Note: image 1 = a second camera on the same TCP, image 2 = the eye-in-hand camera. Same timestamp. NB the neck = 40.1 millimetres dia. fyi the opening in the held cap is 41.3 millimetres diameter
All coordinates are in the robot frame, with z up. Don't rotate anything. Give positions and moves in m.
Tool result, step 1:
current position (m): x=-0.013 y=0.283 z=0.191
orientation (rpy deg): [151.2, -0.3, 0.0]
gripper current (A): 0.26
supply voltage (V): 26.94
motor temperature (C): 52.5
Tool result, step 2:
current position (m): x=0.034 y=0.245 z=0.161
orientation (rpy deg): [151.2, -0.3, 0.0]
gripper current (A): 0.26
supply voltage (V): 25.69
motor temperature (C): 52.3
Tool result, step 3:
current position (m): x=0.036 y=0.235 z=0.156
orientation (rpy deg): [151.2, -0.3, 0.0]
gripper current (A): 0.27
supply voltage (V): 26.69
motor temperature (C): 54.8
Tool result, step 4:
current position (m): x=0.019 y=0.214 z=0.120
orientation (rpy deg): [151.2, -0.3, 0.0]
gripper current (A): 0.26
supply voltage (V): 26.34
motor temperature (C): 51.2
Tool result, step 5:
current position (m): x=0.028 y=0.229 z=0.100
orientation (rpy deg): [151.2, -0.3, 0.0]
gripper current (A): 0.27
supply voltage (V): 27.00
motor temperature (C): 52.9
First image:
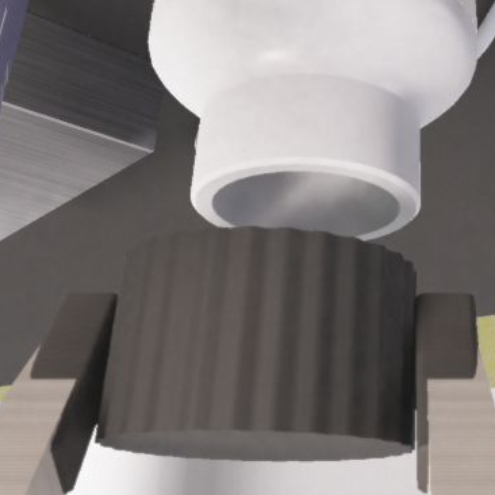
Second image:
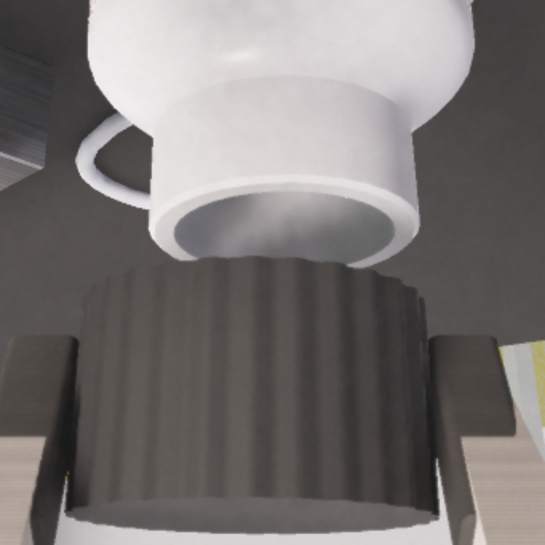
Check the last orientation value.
[151.2, -0.3, 0.0]
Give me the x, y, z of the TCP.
x=0.028 y=0.229 z=0.100
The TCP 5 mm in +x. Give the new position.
x=0.033 y=0.229 z=0.100
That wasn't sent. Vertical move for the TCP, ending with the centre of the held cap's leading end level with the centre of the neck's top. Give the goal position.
x=0.028 y=0.229 z=0.088
